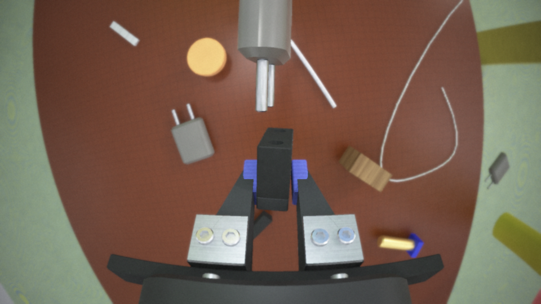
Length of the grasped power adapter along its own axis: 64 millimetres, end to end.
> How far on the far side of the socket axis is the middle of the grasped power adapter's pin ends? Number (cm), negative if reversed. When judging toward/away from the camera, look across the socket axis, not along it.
0.11

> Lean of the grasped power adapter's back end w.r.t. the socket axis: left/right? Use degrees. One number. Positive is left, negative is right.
0

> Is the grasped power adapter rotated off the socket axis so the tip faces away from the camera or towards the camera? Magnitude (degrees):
2° towards

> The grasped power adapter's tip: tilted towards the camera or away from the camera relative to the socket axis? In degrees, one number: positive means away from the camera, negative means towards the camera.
-2

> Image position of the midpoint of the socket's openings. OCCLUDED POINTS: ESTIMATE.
(277, 136)

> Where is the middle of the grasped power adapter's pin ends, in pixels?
(265, 109)

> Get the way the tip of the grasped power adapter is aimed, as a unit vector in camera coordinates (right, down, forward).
[-0.03, 0.96, 0.27]

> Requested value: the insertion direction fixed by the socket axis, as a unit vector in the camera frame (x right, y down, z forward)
[-0.03, 0.95, 0.31]

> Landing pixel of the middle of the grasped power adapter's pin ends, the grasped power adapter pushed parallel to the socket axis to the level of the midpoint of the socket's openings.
(264, 134)

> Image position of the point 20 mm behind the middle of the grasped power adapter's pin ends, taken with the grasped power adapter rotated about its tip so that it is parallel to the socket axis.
(266, 57)
